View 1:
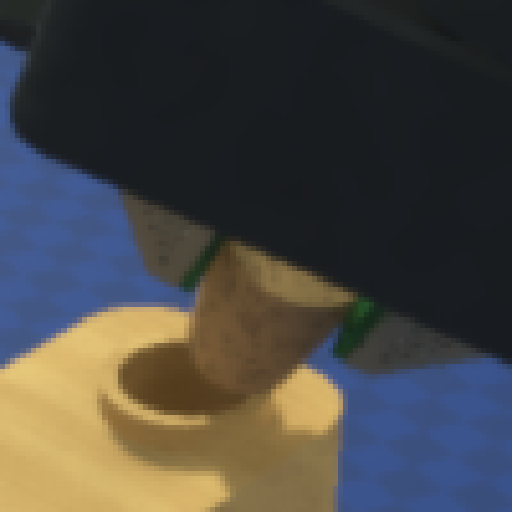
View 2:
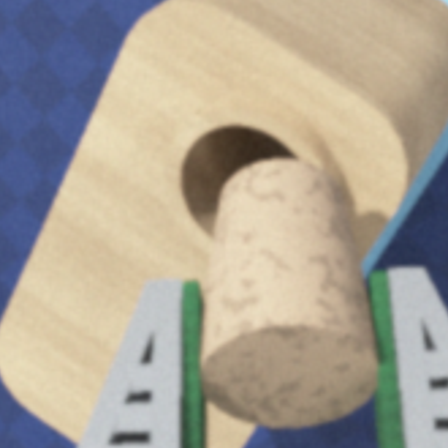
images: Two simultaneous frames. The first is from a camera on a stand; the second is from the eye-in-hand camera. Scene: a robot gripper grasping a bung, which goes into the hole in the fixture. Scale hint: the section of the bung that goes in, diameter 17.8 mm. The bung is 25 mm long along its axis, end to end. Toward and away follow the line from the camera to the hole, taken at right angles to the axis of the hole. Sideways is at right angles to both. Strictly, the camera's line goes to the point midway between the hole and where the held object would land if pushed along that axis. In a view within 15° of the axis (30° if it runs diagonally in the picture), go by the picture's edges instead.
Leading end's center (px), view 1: (241, 344)
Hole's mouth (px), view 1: (186, 377)
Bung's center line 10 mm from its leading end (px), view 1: (266, 303)
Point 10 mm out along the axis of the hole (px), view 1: (189, 311)
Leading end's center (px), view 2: (281, 202)
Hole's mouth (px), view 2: (245, 191)
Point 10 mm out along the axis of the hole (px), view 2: (214, 227)
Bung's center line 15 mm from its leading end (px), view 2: (286, 303)
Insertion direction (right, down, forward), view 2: [0.35, -0.39, 0.85]
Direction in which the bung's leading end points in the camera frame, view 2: [-0.03, -0.71, 0.70]
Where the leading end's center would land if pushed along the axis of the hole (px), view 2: (295, 185)
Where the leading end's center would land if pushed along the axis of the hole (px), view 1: (240, 376)

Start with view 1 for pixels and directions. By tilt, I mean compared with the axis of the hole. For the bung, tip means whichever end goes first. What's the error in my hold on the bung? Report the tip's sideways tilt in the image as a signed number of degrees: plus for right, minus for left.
-16°

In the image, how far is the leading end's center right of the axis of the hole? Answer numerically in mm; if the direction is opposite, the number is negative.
6.8

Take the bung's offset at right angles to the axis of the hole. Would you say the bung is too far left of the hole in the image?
No

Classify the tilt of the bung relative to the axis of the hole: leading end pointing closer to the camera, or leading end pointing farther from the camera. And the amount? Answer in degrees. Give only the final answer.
26 degrees farther
